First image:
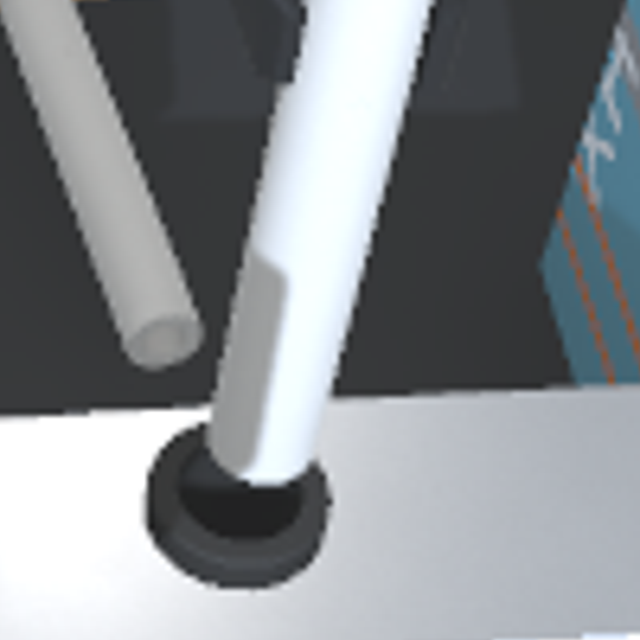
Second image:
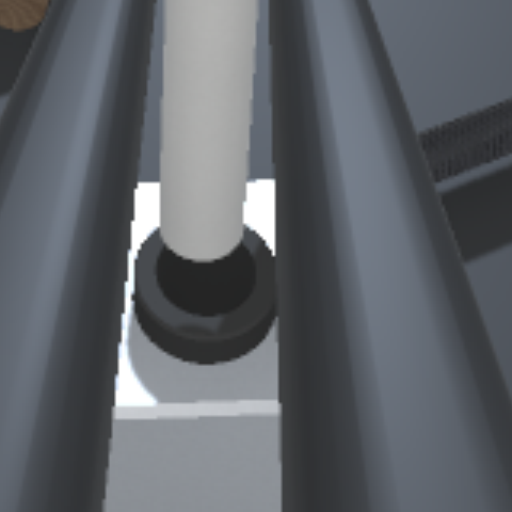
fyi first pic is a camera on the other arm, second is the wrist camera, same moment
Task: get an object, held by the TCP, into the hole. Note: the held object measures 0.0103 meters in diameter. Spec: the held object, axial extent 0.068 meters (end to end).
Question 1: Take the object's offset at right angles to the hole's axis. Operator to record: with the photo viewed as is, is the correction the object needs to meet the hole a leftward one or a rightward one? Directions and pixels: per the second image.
Rightward
